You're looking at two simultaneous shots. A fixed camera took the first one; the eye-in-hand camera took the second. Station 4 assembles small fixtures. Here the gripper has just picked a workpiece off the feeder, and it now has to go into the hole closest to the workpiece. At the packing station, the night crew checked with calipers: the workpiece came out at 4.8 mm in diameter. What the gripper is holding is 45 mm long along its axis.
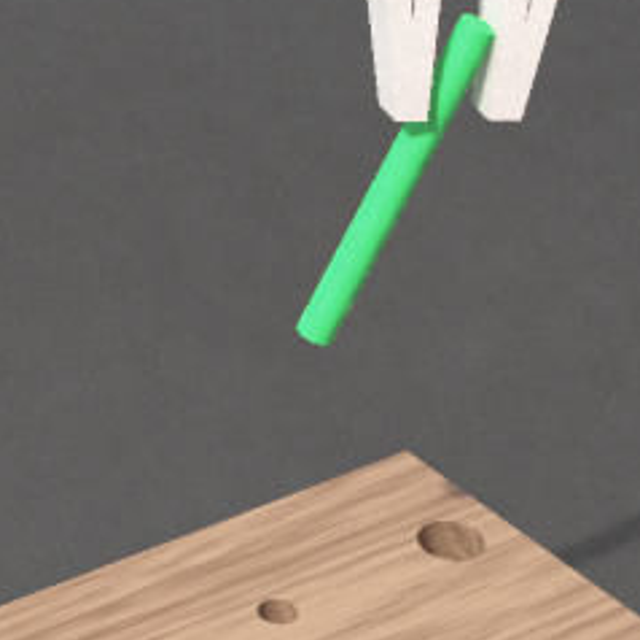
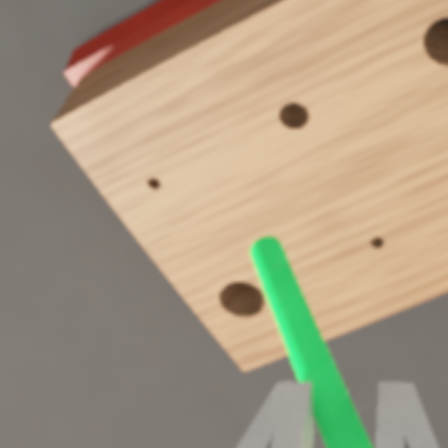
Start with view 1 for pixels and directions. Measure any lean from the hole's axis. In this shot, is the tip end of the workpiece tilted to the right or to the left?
It's tilted to the left.

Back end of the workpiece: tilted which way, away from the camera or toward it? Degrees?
Away from the camera, 6°

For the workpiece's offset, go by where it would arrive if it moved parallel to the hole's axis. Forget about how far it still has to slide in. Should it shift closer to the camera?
Yes

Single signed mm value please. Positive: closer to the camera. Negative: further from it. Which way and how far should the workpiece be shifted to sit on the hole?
1.0

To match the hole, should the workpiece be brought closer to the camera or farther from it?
Closer
